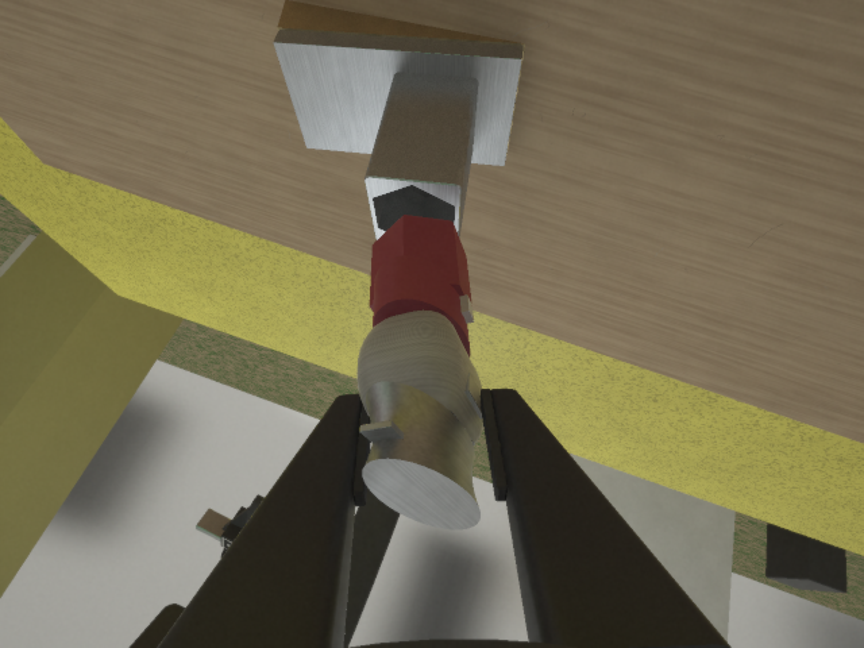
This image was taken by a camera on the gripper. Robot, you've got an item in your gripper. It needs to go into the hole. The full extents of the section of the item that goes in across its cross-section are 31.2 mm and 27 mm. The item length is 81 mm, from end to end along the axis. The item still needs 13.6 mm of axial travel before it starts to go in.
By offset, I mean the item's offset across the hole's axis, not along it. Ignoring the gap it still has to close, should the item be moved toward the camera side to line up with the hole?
No
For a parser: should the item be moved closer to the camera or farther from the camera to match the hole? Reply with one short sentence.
It should be moved farther from the camera.
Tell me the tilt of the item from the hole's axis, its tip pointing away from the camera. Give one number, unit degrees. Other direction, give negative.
11
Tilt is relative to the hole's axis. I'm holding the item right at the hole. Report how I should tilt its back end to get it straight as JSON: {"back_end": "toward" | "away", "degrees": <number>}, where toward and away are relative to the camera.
{"back_end": "away", "degrees": 11}
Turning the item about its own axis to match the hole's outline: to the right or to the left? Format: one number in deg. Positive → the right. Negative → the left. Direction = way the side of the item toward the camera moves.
18
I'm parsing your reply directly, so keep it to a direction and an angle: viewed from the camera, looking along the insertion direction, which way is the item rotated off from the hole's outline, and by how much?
counterclockwise 18°
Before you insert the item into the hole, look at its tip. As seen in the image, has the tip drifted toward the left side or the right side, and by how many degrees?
The left side, 9 degrees
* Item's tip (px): [420, 247]
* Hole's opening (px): [414, 217]
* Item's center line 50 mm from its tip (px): [424, 382]
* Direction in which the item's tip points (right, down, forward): [-0.03, -0.80, 0.60]
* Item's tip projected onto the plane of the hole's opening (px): [426, 214]
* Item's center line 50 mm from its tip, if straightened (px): [391, 392]
